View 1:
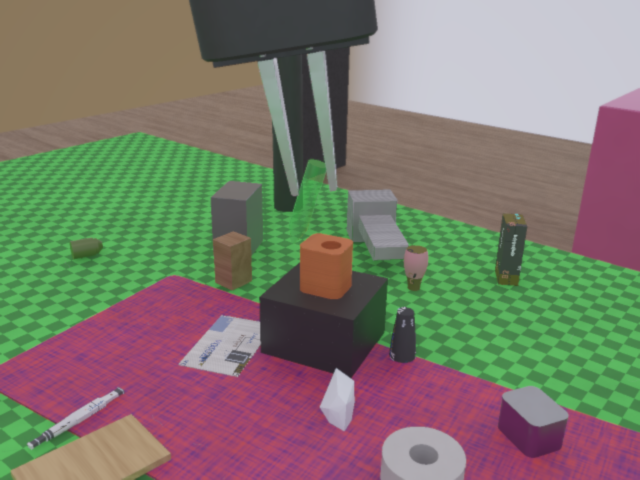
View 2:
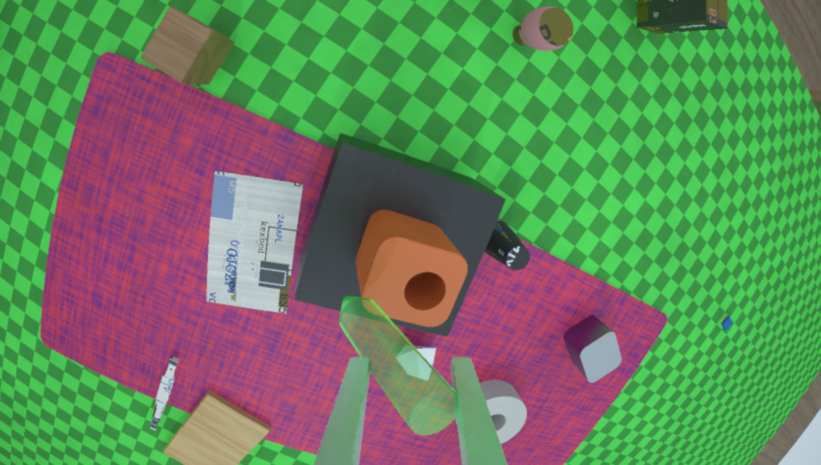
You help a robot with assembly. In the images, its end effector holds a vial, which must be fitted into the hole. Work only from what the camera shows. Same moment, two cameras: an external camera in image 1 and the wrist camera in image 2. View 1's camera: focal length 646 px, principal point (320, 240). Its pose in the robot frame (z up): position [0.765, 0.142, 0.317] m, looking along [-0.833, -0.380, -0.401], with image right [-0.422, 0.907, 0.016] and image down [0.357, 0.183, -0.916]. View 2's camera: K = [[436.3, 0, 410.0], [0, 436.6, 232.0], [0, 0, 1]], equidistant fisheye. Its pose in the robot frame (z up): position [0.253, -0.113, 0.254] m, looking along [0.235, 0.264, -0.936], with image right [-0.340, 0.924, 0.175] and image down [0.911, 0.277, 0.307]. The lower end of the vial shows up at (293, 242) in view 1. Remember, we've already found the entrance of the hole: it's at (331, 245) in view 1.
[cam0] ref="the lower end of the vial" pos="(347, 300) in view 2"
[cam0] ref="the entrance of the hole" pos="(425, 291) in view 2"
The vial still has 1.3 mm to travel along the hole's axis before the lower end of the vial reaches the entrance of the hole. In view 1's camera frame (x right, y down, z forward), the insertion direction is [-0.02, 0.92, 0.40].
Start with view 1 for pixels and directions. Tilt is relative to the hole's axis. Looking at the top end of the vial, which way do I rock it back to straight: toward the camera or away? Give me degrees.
Away from the camera, 2°
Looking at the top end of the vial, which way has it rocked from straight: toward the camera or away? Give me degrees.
Toward the camera, 2°
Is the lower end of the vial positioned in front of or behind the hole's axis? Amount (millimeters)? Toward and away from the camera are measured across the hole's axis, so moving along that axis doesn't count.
behind, 1.9 mm
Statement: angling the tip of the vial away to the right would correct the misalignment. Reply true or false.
true
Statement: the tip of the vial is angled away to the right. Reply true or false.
false
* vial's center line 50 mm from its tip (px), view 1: (310, 188)
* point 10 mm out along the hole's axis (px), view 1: (331, 234)
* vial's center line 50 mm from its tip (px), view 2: (400, 369)
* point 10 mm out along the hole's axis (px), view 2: (430, 302)
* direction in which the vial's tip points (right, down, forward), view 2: [-0.44, -0.29, 0.85]
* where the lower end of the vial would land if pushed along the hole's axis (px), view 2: (347, 299)
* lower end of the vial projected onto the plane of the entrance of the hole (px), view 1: (293, 243)
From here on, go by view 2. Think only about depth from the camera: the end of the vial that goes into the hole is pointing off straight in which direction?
Toward the camera
